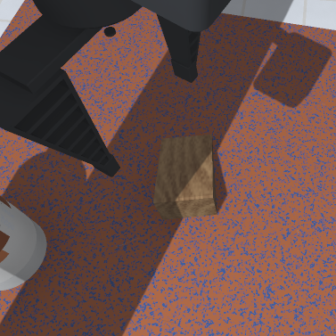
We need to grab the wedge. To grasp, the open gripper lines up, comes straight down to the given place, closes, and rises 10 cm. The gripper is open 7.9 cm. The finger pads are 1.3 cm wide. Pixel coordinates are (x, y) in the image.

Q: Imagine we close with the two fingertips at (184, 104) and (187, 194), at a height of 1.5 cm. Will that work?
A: No.
